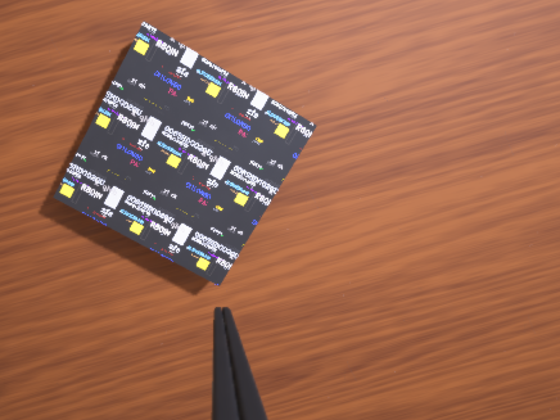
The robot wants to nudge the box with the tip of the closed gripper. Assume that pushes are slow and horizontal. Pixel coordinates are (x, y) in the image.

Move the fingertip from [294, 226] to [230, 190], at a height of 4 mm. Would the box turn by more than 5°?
No.
